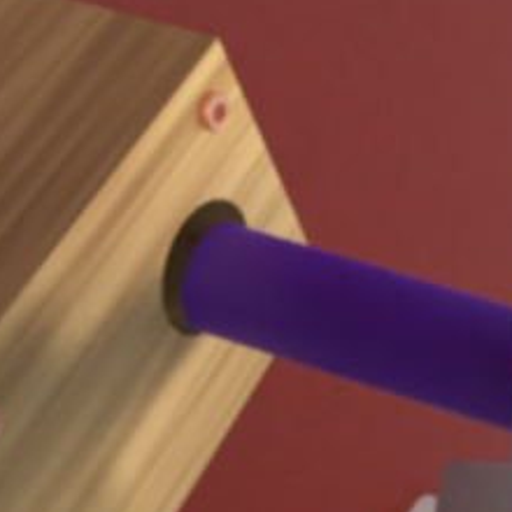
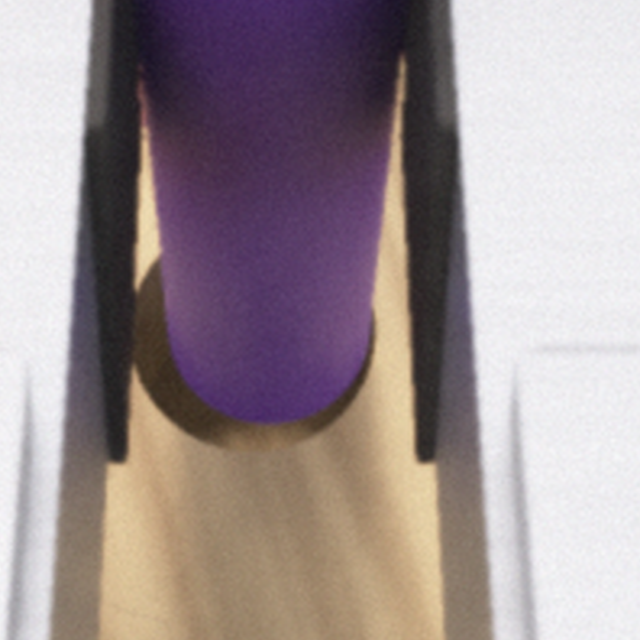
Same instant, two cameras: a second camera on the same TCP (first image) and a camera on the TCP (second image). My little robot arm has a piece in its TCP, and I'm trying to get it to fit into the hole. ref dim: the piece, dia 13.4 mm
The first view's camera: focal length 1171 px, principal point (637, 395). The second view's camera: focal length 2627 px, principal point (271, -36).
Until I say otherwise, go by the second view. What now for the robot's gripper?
It's lined up and straight, so guide it straight in.
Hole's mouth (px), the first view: (208, 268)
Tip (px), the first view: (217, 278)
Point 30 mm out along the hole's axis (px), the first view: (439, 339)
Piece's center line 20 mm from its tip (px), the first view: (370, 325)
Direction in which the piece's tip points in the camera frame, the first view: [-0.94, -0.29, 0.20]
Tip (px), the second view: (269, 325)
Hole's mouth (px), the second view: (252, 329)
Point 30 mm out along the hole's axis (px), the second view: (249, 169)
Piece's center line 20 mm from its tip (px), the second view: (269, 222)
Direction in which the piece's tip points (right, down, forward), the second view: [0.00, 0.43, 0.90]
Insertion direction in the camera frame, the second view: [0.00, 0.43, 0.90]
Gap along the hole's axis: 1.1 mm
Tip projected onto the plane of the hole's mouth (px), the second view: (269, 330)
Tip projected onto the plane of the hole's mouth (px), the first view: (209, 275)
